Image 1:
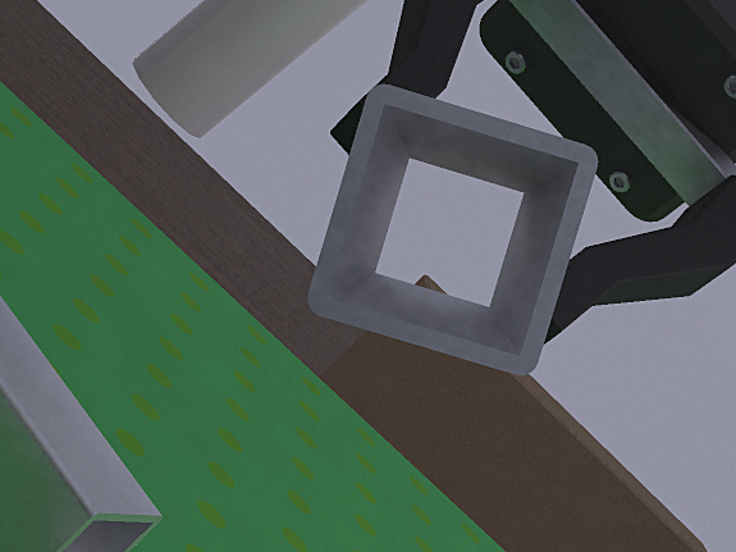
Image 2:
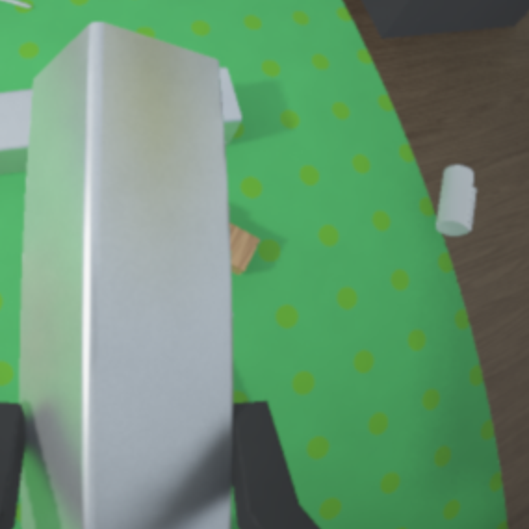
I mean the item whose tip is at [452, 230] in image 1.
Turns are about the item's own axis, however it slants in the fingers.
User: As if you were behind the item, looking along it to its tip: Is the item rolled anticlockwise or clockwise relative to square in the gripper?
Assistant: Clockwise

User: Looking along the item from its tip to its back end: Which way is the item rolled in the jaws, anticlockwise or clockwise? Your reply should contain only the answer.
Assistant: Anticlockwise

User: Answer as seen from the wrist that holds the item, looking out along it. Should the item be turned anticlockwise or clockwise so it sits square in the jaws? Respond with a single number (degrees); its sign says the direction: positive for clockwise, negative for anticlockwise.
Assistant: -31.7

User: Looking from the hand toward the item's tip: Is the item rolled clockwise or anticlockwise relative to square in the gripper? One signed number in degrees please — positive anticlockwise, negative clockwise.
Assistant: -31.7
